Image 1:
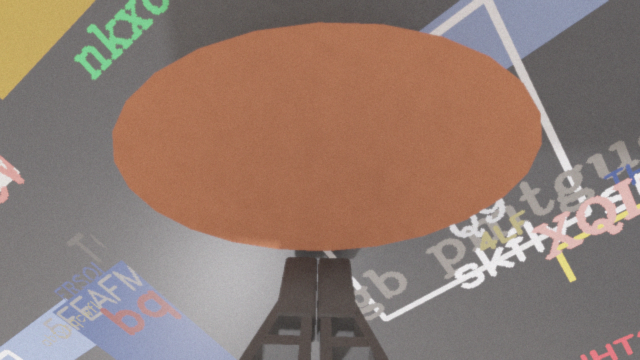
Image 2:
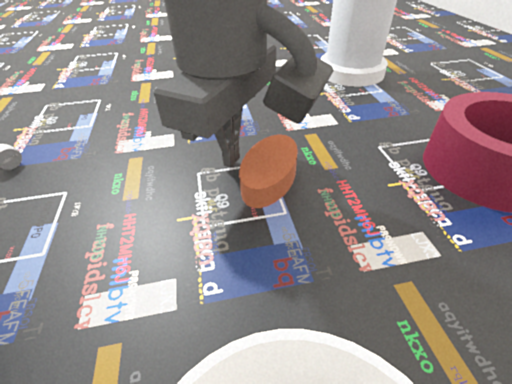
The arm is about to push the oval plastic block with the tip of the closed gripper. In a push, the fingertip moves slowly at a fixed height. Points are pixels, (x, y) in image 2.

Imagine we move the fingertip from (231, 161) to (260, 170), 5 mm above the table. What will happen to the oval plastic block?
It slides along with almost no turn.
